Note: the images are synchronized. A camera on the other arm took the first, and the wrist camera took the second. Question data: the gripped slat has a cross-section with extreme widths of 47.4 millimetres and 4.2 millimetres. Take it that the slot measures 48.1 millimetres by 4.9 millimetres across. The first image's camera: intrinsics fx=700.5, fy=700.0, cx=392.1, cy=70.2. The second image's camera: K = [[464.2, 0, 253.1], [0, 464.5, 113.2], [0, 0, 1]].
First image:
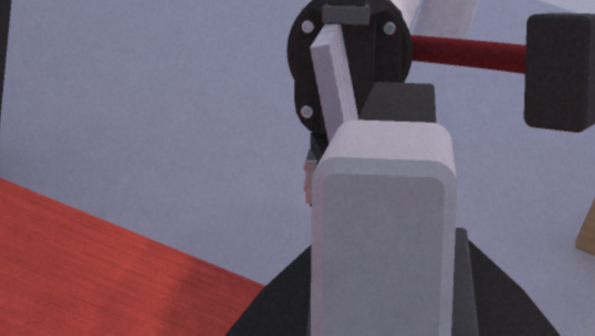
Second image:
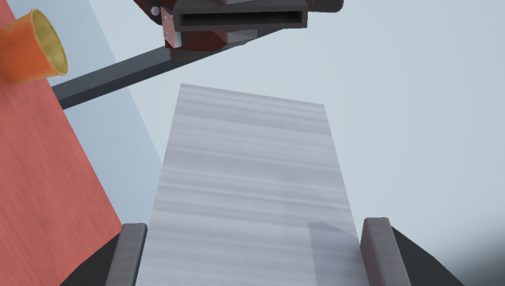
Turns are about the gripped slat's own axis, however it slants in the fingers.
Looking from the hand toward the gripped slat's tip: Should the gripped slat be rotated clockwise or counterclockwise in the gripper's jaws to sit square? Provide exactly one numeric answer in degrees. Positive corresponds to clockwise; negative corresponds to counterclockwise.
-12

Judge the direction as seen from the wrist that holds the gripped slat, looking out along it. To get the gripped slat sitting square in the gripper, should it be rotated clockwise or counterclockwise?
Counterclockwise

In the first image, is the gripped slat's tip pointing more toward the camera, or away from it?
Toward
